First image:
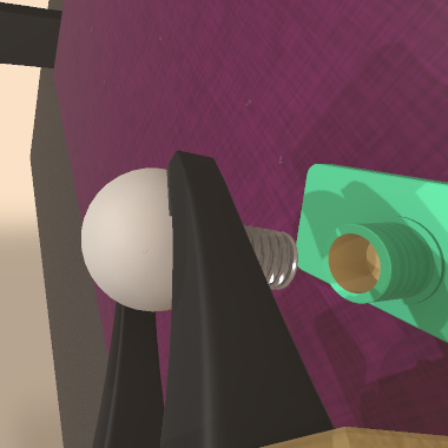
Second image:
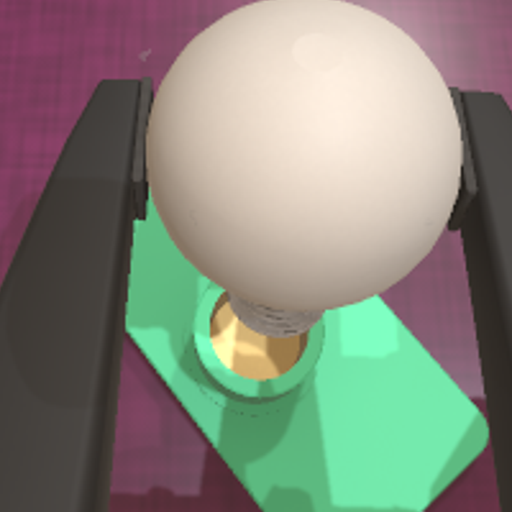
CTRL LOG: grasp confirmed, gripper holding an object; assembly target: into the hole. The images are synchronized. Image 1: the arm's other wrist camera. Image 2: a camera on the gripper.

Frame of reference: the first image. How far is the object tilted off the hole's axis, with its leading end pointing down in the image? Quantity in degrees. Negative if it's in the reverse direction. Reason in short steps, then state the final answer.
Leading end at (281, 261)
50 mm back along its center line: (112, 231)
If it were straight, that would be at (116, 273)
The difference has a component of 43.1 px up in the image
At about 3.93 px/mm, that's 43.1 / 3.93 = 11.0 mm
Its rear end leans asin(11.0 / 50) = 13° that way, so its leading end points down in the image
Answer: +13

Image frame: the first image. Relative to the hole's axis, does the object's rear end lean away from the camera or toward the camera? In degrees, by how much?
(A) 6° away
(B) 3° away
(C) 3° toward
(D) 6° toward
A

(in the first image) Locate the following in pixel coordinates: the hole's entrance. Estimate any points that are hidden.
(352, 263)

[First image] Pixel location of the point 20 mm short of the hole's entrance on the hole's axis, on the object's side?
(301, 267)

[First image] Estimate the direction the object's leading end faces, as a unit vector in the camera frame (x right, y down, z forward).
[0.97, 0.18, 0.18]

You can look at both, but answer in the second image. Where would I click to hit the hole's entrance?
(259, 327)

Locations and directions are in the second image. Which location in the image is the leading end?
(277, 288)

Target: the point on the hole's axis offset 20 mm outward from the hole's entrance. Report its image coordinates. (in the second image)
(266, 309)

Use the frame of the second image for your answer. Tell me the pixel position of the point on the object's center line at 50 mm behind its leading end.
(310, 97)

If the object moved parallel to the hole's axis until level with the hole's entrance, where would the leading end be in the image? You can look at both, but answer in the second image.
(265, 316)

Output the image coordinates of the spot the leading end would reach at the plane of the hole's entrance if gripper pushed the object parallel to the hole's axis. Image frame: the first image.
(351, 255)
